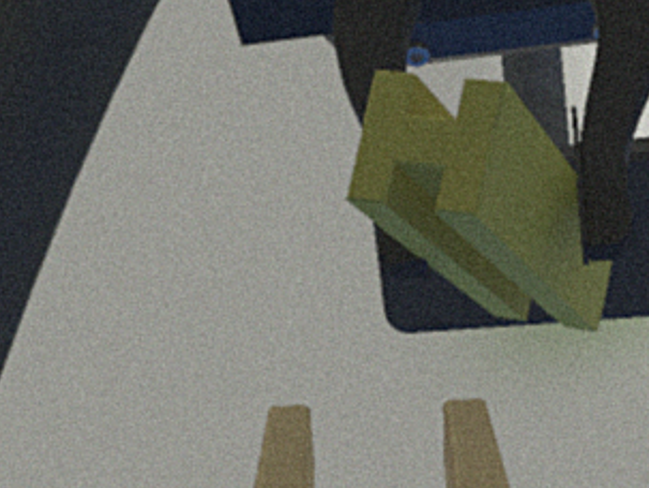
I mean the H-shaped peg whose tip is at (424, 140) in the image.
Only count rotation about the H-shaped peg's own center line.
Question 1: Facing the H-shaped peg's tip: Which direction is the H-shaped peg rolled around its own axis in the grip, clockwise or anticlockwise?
Clockwise
